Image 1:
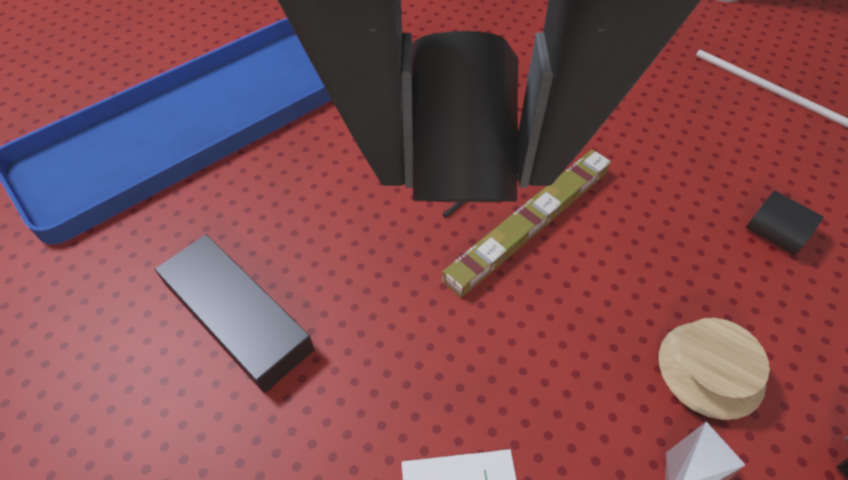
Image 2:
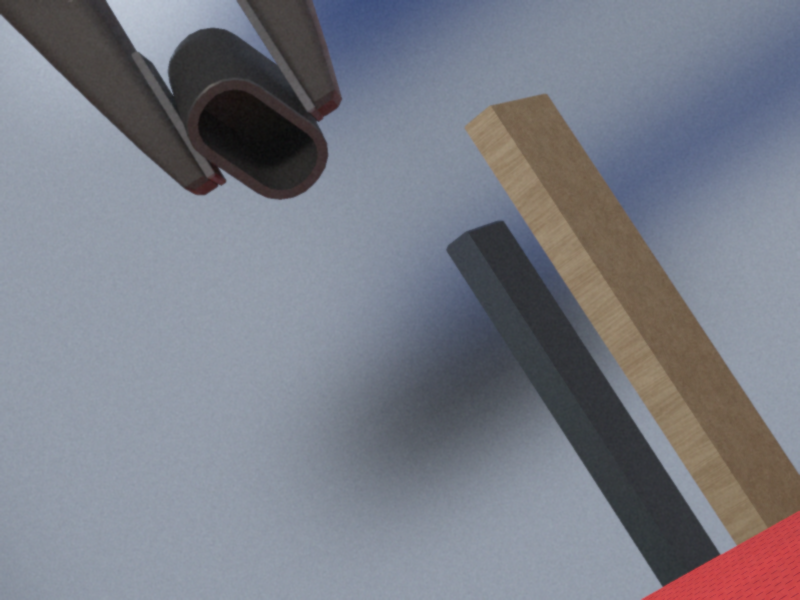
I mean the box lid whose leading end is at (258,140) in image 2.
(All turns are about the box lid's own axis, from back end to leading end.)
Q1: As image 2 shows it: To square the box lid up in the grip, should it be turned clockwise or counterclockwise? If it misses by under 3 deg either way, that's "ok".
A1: clockwise
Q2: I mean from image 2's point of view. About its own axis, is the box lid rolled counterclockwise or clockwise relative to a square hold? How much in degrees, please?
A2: 19 deg counterclockwise
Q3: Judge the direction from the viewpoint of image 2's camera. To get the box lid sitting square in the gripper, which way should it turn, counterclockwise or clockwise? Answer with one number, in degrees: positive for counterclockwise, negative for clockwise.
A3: -19
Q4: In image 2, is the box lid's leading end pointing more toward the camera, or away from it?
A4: toward
